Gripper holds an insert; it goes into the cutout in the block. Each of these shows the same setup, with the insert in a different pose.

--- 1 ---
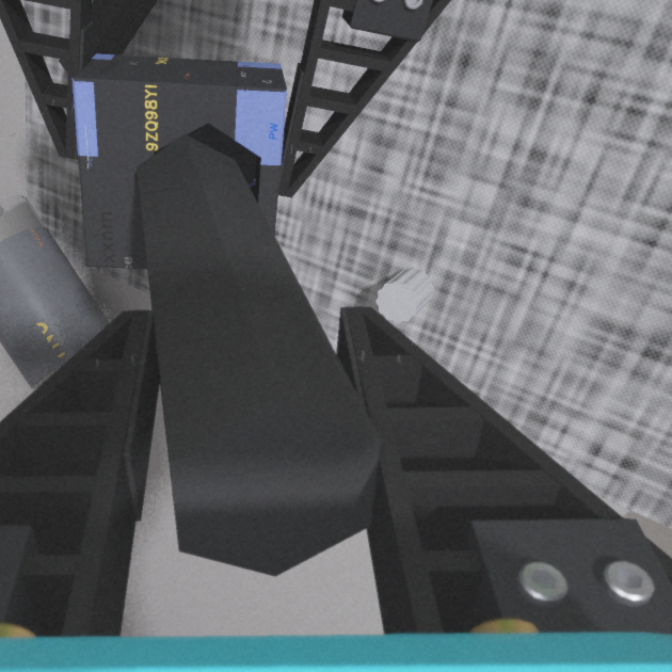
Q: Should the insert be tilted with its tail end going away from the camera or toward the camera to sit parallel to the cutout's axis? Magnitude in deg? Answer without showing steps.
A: away, 2°
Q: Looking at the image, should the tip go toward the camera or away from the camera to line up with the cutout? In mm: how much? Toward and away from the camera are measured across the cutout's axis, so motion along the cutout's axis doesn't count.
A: toward, 1.7 mm
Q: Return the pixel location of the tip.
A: (188, 191)
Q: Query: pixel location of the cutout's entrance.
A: (206, 185)

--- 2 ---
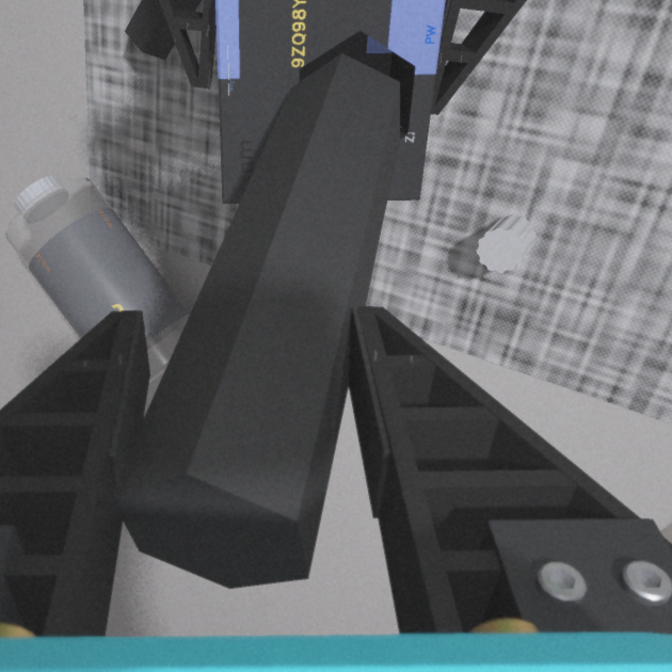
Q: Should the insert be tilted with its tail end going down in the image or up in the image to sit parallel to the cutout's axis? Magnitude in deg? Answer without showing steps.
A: up, 15°
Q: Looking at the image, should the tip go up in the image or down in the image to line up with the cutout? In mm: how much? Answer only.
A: up, 1.6 mm
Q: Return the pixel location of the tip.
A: (345, 114)
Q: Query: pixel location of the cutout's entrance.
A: (355, 102)

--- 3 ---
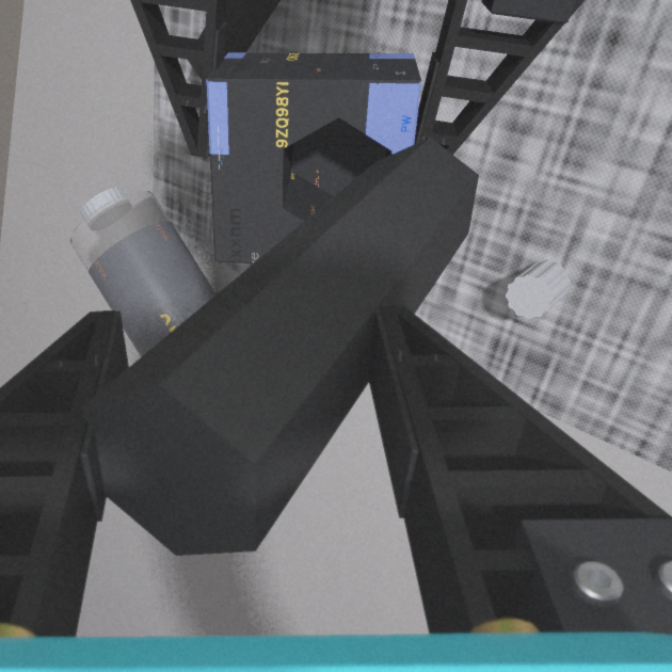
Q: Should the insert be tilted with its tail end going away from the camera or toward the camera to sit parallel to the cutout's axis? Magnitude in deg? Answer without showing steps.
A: away, 3°
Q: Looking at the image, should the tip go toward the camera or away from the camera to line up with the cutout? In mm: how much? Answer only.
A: toward, 3.5 mm
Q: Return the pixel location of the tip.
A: (422, 197)
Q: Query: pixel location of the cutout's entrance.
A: (335, 180)

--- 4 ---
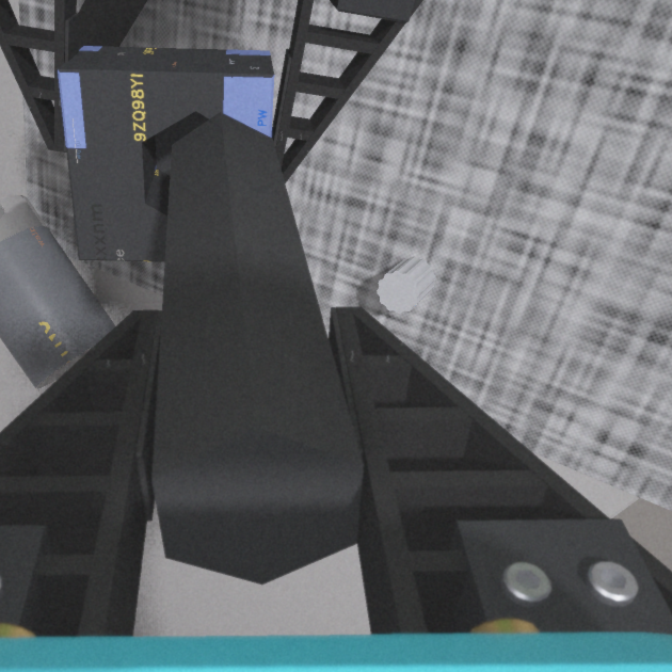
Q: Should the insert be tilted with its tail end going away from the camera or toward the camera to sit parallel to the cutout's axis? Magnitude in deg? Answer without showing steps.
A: toward, 3°
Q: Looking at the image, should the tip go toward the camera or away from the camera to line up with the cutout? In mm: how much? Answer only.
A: away, 2.6 mm
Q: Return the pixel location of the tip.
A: (223, 169)
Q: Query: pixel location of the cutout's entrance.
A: (196, 174)

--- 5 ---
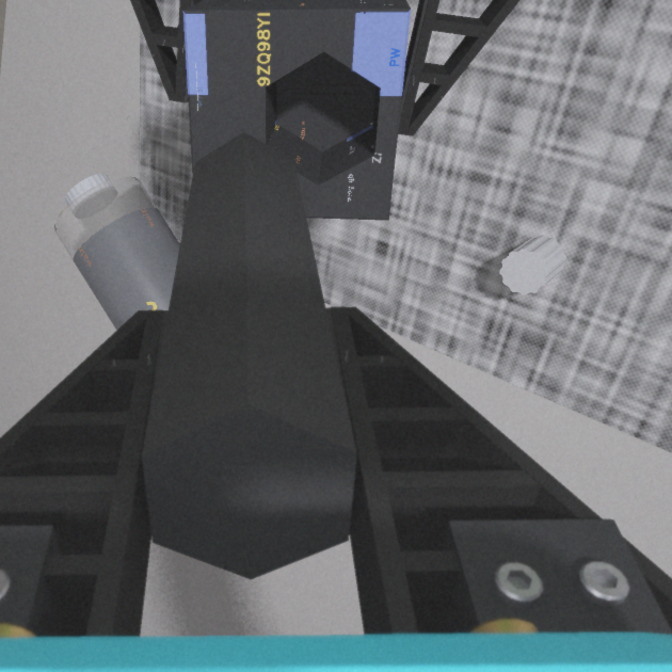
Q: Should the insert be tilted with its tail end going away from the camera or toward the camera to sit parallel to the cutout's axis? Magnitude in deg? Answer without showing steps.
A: away, 2°
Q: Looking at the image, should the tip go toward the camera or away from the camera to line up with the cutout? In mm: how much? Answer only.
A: toward, 20.3 mm
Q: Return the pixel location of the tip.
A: (245, 189)
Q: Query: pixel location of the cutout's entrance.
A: (320, 121)

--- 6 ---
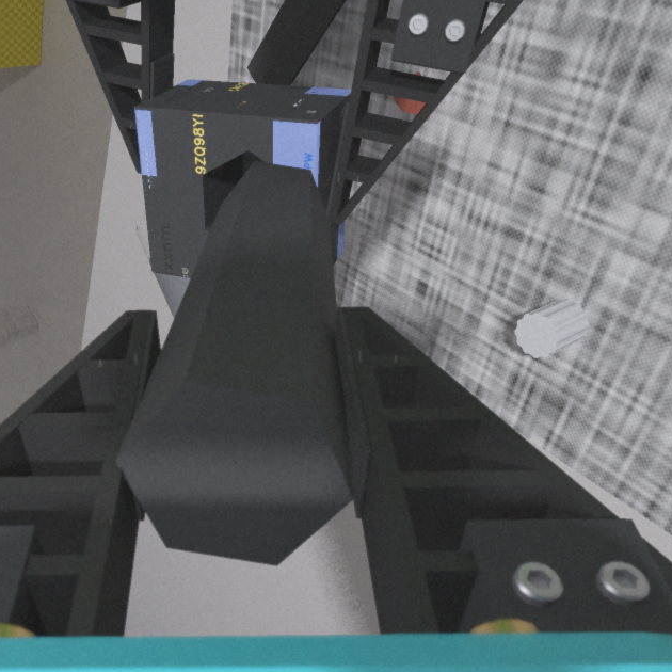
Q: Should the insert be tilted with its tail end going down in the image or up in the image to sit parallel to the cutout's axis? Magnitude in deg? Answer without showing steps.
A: down, 6°
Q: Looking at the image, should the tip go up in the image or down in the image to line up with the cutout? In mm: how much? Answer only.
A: down, 1.8 mm
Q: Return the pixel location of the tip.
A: (275, 213)
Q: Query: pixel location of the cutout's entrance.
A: (249, 208)

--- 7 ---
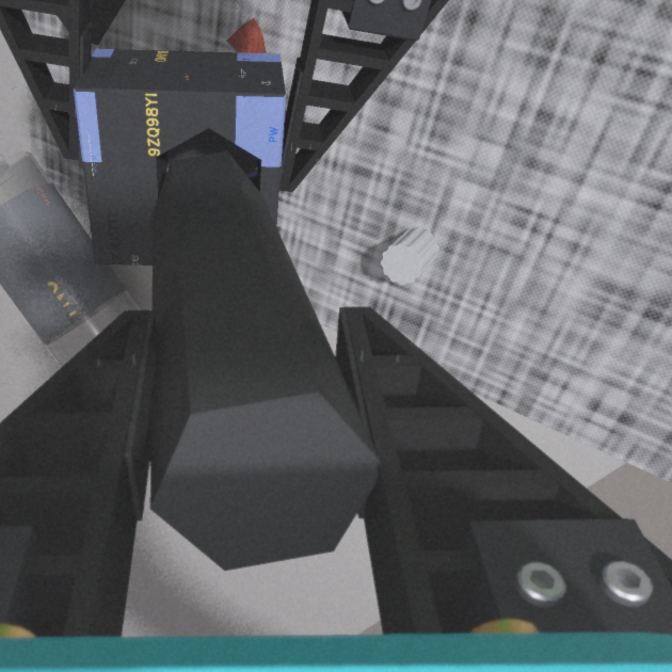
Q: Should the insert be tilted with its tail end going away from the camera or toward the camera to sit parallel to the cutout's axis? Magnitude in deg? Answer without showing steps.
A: away, 10°
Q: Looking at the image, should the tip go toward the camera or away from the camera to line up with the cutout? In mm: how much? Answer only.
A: toward, 2.0 mm
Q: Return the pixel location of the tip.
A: (207, 204)
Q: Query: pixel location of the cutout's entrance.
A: (208, 187)

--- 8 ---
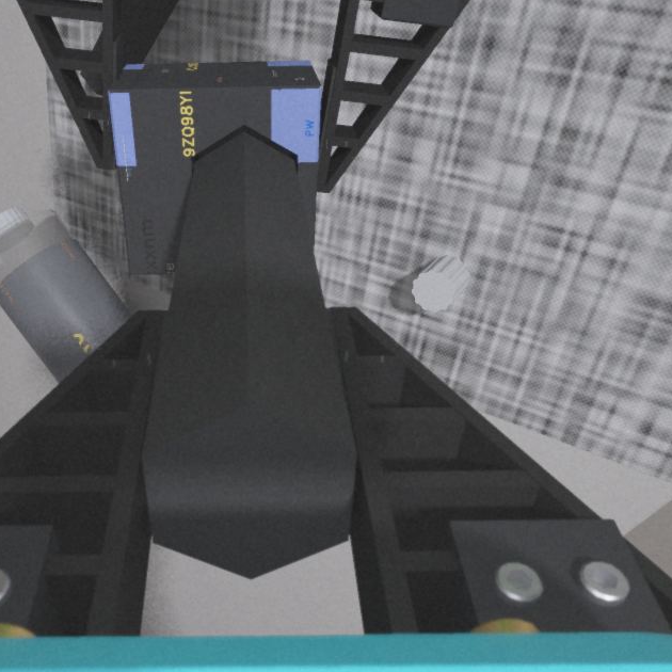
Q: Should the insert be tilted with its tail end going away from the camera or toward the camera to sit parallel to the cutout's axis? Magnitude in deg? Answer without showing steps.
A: 0°
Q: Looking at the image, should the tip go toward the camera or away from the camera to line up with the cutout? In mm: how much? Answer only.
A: 0.0 mm
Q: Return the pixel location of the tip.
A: (245, 189)
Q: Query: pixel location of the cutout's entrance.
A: (245, 186)
